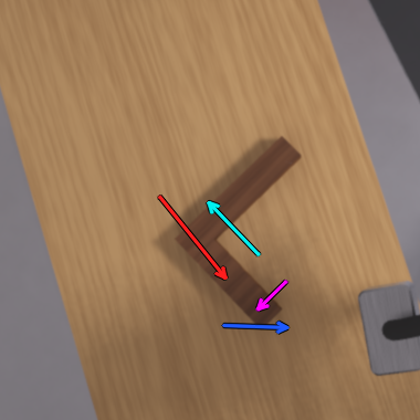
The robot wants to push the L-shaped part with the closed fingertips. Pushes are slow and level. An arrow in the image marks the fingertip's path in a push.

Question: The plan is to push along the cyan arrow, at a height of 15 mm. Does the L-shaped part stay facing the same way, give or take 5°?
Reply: Yes
